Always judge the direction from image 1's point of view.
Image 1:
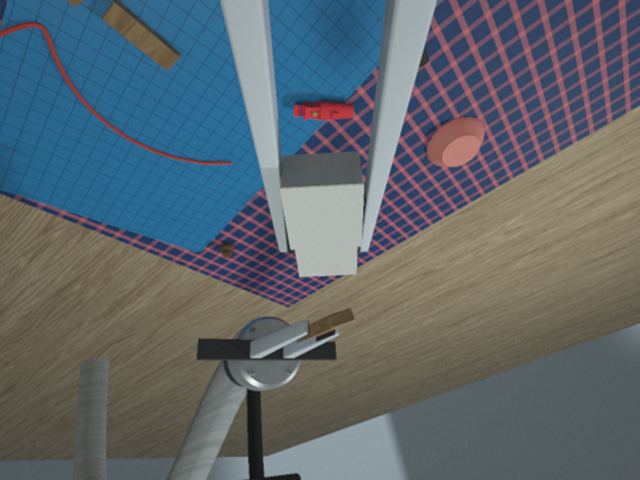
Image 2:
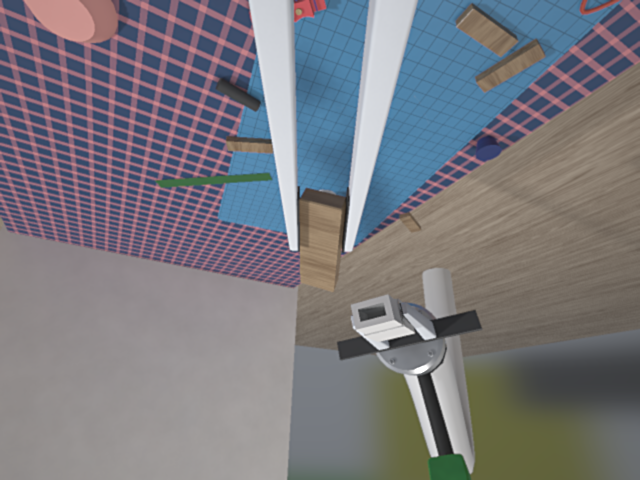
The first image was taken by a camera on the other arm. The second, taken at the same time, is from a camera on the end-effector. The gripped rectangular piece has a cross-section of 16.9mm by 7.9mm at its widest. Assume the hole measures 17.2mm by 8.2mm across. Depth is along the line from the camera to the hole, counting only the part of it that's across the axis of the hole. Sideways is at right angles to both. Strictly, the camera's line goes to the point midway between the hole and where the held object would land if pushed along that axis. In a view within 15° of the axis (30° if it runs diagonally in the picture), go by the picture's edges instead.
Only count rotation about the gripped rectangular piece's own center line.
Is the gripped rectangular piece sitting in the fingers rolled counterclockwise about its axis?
Yes
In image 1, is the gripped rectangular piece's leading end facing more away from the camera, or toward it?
Toward
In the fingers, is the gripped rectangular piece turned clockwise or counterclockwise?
Counterclockwise
